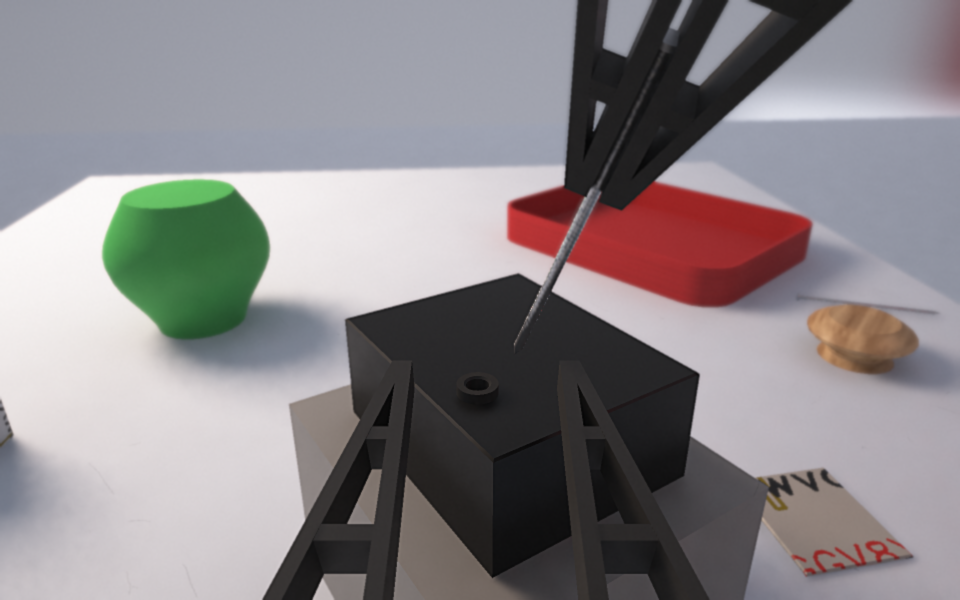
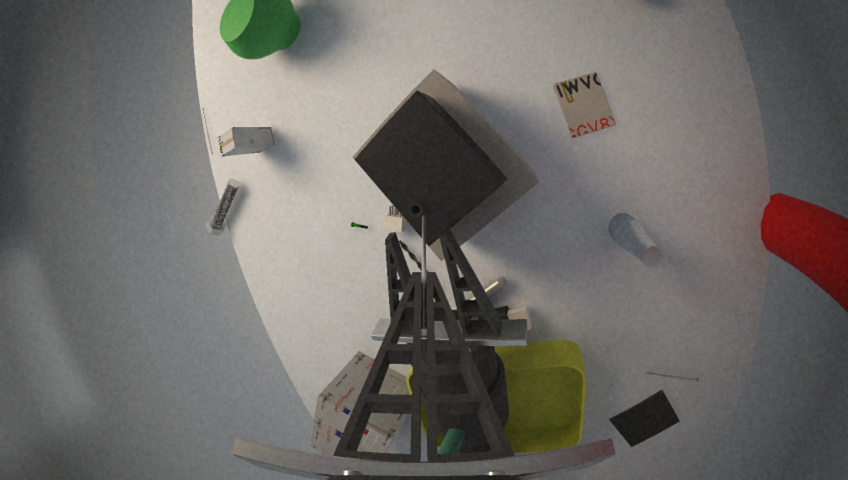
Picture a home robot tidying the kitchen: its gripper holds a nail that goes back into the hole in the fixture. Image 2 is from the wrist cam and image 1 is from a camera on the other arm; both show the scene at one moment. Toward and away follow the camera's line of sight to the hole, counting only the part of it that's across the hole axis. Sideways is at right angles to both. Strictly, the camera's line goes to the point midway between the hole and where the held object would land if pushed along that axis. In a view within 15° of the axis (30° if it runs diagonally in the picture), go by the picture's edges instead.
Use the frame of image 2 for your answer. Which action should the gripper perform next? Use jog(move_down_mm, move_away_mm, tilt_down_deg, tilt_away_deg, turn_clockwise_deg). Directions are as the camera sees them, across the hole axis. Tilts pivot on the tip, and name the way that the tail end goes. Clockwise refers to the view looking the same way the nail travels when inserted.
jog(-4.2, 6.6, -30, 4, 0)
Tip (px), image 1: [514, 353]
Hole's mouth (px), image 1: [477, 383]
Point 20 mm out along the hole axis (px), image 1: [477, 297]
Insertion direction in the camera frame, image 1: [0.00, 0.91, 0.42]
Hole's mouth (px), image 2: [415, 210]
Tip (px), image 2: [424, 214]
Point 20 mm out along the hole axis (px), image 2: [401, 217]
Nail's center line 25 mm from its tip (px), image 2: [424, 245]
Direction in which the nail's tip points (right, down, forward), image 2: [0.00, -0.64, 0.76]
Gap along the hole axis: 8.1 mm
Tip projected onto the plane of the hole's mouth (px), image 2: [428, 211]
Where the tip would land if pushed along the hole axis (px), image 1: [513, 387]

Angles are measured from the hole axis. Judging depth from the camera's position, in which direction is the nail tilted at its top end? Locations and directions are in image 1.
Toward the camera's position

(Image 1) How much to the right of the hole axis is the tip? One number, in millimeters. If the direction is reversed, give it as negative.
7.7

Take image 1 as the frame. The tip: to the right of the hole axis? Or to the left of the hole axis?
Right
